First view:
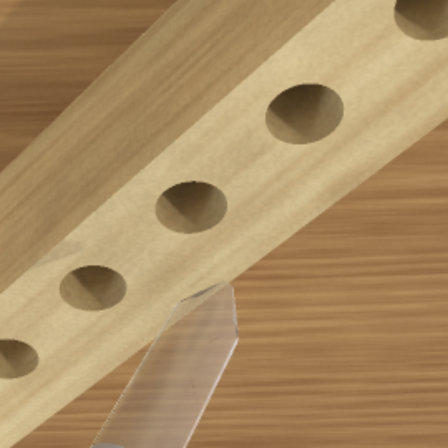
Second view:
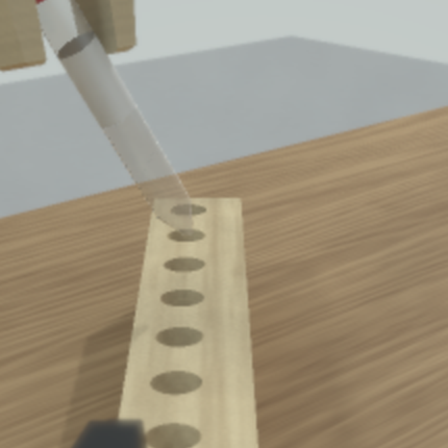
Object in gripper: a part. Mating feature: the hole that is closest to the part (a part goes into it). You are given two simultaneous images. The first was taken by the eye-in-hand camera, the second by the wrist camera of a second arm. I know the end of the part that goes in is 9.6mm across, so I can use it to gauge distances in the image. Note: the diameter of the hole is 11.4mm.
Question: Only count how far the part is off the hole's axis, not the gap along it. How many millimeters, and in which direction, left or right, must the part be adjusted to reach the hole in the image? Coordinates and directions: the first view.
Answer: 3.1 mm, left
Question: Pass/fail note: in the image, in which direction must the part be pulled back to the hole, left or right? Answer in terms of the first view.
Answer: Left
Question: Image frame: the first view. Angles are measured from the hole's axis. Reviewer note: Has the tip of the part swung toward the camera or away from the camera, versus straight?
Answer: The tip has swung 13° away from the camera.
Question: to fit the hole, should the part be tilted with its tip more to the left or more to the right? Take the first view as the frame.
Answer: left
